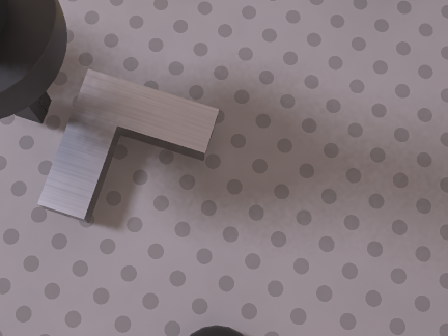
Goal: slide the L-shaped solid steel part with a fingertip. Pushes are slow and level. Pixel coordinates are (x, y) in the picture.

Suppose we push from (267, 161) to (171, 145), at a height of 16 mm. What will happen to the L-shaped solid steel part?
It slides along with almost no turn.
